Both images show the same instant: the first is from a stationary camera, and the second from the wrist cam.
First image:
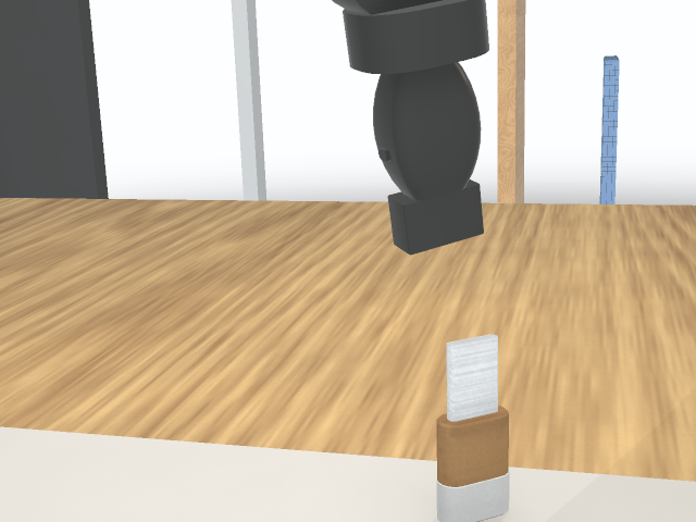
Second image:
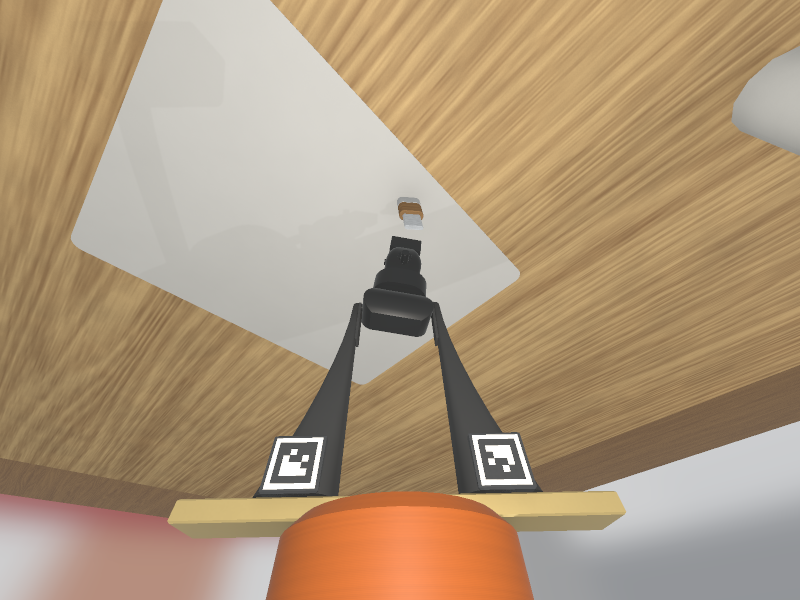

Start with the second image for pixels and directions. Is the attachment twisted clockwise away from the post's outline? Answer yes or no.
Yes

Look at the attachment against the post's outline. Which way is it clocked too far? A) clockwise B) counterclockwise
A

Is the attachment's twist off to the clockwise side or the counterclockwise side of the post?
clockwise

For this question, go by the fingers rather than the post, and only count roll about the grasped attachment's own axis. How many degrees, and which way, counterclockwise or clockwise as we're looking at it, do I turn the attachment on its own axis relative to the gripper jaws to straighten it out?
8 degrees counterclockwise

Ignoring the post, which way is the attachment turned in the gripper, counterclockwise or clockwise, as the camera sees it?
It's turned clockwise in the gripper.

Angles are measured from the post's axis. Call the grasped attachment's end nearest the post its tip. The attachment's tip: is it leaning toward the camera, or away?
toward

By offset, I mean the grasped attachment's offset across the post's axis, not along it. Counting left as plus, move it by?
-7.9 mm

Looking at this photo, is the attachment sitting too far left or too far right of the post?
It's sitting too far left.

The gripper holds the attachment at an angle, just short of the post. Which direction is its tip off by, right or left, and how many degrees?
Right, 10 degrees

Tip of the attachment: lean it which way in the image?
Left

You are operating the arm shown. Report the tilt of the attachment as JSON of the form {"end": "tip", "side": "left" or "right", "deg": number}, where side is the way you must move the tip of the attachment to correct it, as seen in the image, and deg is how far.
{"end": "tip", "side": "left", "deg": 10}

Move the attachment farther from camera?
Yes

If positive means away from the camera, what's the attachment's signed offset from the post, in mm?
-3.5 mm
